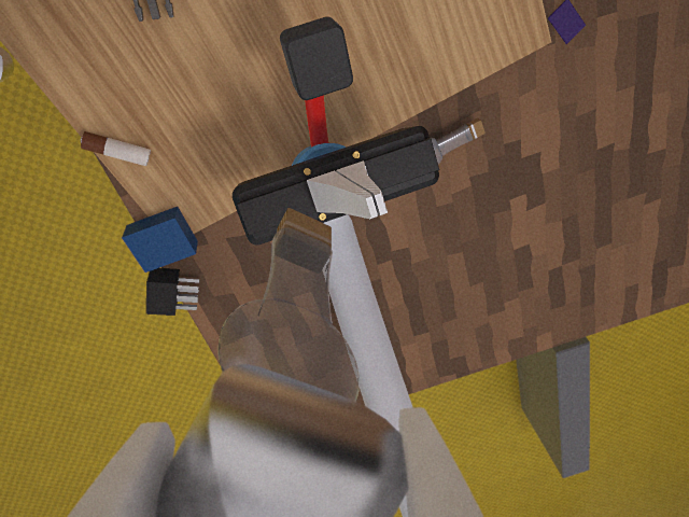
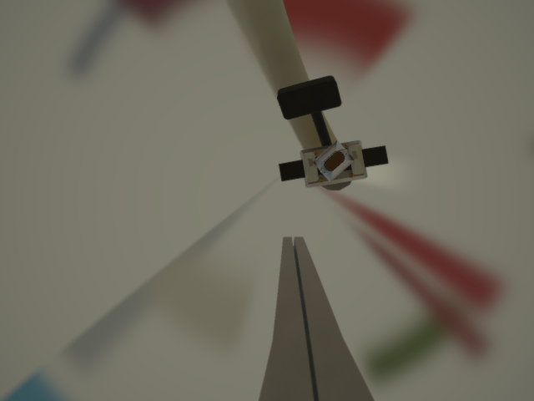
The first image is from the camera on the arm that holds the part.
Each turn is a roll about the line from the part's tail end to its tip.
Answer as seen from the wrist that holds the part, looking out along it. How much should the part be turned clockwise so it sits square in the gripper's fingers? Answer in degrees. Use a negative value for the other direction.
-31
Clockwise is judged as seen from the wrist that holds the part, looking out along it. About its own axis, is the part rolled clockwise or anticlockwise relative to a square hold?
clockwise
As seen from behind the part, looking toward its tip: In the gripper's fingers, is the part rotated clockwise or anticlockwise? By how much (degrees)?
clockwise, 31°
